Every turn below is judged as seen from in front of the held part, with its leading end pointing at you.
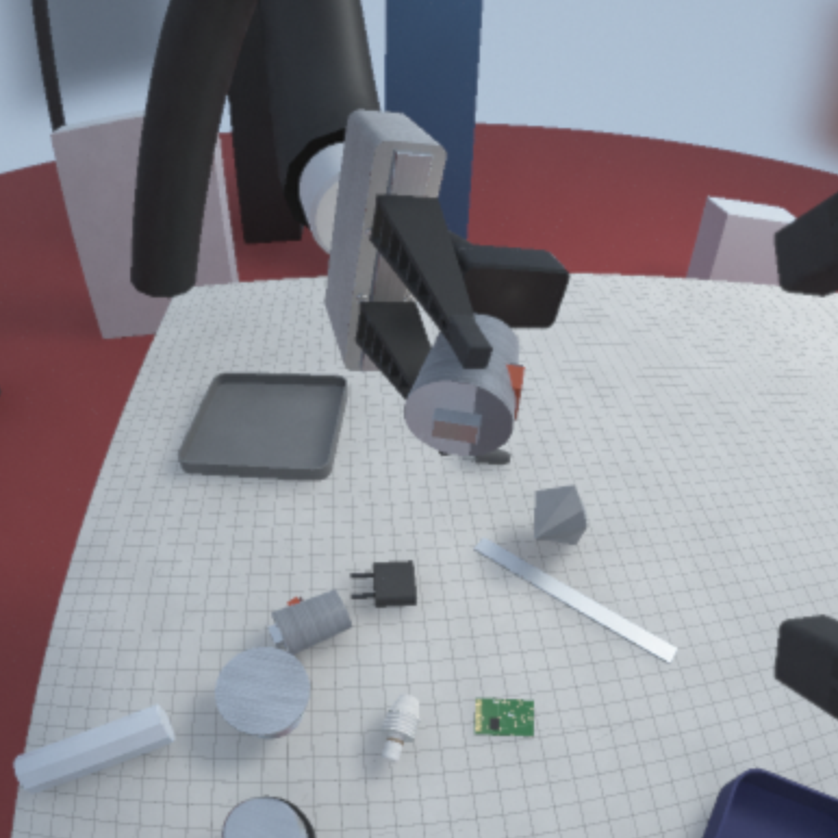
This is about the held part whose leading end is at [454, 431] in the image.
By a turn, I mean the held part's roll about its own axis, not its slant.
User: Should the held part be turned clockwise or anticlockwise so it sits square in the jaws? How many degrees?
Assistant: Clockwise, 8°
